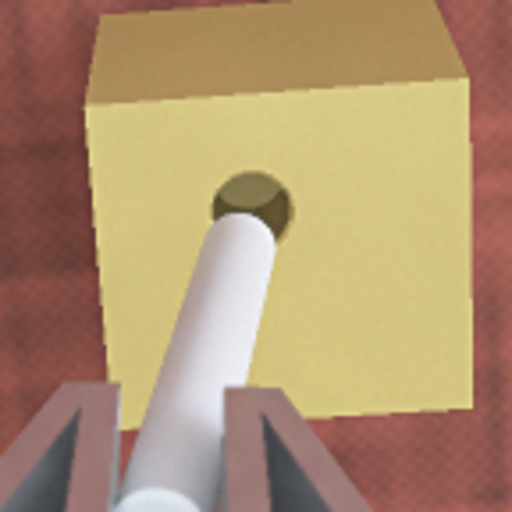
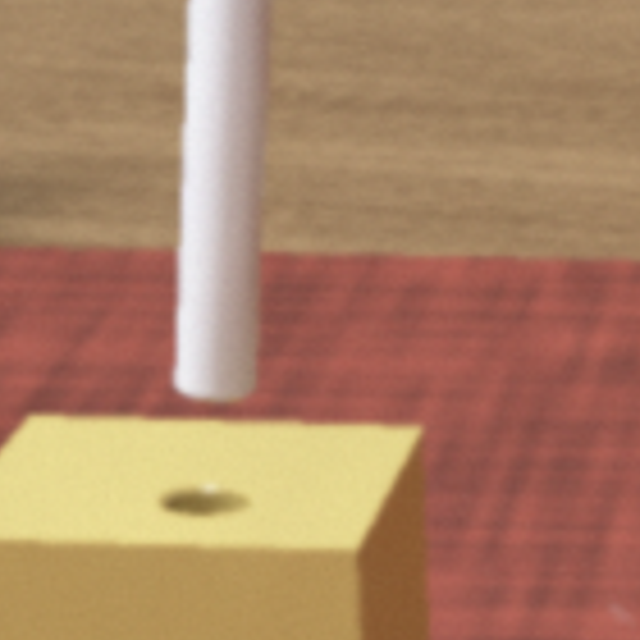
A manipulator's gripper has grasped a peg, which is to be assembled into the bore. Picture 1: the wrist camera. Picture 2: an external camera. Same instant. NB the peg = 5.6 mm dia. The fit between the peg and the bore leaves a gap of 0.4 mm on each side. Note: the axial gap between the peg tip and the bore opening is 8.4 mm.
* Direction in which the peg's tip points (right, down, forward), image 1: [0.14, -0.40, 0.91]
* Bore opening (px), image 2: (207, 499)
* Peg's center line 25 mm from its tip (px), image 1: (208, 355)
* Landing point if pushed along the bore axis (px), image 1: (237, 212)

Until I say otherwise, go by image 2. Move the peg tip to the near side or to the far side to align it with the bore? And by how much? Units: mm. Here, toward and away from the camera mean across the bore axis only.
0.3 mm to the far side

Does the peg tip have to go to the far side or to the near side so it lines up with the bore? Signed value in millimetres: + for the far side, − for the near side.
0.3
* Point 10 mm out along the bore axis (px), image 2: (200, 369)
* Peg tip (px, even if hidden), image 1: (239, 246)
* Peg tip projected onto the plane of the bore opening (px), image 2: (221, 500)
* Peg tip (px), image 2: (215, 391)

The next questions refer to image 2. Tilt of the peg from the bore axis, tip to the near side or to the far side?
Far side

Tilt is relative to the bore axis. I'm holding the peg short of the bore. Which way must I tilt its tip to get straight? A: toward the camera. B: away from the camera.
A
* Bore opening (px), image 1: (250, 212)
